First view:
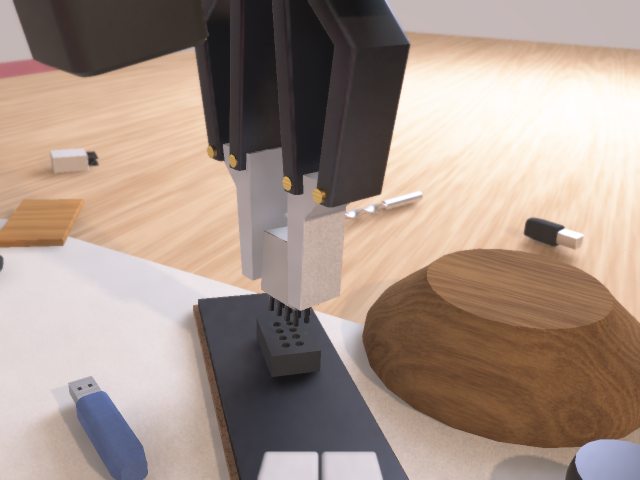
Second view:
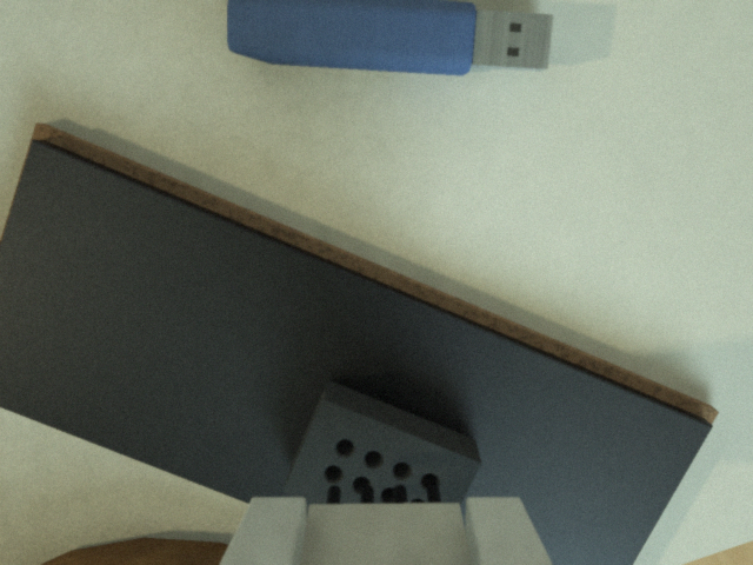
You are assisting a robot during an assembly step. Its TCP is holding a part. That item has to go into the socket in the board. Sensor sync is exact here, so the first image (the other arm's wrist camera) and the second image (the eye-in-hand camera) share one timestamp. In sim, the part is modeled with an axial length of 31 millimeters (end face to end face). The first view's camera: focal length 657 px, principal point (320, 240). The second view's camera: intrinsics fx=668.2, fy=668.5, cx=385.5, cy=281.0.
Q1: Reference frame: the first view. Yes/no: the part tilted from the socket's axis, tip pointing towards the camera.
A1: Yes
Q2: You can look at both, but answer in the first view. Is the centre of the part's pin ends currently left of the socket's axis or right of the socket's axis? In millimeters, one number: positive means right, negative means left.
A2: 0.2
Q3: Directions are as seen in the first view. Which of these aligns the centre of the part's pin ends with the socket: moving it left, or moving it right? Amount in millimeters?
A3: Left, 0.2 mm
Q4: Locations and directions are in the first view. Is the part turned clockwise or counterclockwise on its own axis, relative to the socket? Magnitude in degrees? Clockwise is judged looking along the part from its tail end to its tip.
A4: Counterclockwise, 23.2°
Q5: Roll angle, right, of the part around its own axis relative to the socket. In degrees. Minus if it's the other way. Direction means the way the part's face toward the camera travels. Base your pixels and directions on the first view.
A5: 23.2
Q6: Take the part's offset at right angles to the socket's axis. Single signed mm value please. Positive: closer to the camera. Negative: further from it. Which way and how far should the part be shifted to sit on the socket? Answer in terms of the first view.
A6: 0.8
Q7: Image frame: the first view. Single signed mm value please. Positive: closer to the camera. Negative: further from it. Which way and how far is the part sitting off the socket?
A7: -0.8
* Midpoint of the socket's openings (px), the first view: (287, 333)
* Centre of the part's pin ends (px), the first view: (288, 316)
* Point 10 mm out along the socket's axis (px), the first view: (288, 310)
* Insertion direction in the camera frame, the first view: [-0.04, 0.92, 0.38]
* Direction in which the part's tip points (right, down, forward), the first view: [-0.07, 0.94, 0.32]
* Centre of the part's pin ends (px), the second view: (383, 504)
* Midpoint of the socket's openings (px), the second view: (381, 477)
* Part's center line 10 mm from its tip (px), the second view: (384, 546)
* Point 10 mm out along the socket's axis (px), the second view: (380, 511)
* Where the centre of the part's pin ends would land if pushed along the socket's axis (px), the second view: (384, 481)
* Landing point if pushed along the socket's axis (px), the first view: (288, 332)
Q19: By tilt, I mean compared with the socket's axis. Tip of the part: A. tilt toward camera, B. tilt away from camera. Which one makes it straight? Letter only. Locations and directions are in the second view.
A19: B
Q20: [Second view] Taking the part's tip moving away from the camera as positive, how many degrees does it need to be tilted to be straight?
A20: 3.3°
